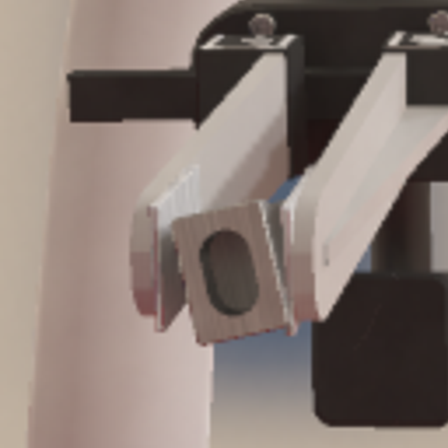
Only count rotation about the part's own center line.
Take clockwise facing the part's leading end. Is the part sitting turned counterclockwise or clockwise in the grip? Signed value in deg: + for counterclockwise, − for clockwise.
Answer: 13.2
